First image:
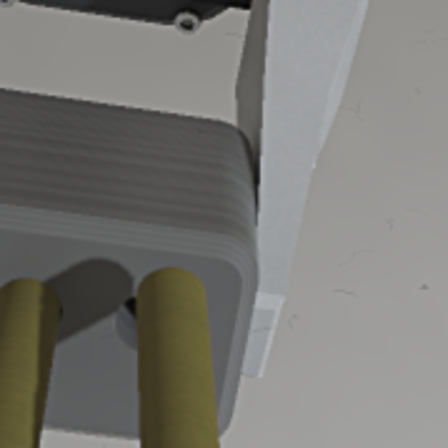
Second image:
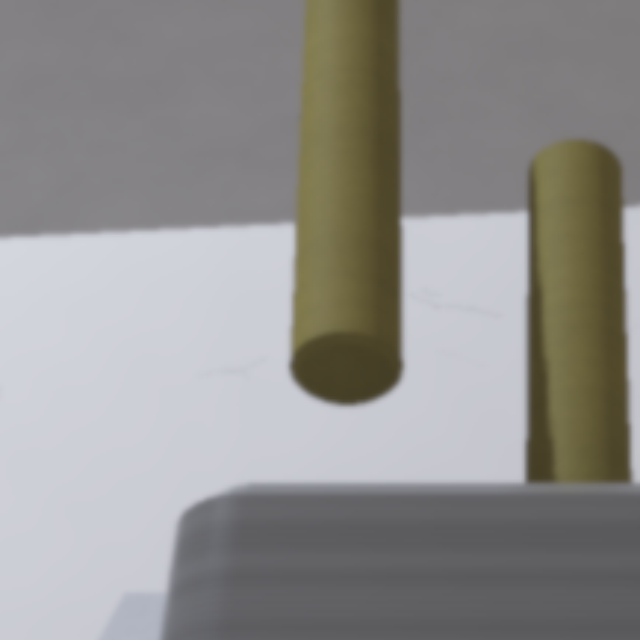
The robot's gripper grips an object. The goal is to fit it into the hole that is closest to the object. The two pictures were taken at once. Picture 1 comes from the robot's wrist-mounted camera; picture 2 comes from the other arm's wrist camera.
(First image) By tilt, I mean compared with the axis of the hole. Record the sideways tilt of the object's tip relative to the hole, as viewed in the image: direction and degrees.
Left, 3°
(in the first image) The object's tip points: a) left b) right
a
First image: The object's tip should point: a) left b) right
b
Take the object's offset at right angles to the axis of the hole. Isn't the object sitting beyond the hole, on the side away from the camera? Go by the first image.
No
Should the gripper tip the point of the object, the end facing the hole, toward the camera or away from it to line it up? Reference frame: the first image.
Away from it
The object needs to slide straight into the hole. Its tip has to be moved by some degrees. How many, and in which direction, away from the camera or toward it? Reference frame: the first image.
3 degrees, away from the camera.
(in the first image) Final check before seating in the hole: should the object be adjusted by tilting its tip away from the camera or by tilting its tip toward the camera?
It should be adjusted by tilting its tip 3° away from the camera.
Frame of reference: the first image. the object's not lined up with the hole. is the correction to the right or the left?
to the left
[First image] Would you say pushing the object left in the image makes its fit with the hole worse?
No
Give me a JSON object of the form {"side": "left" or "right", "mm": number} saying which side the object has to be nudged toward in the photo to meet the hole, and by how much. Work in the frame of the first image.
{"side": "left", "mm": 2.7}
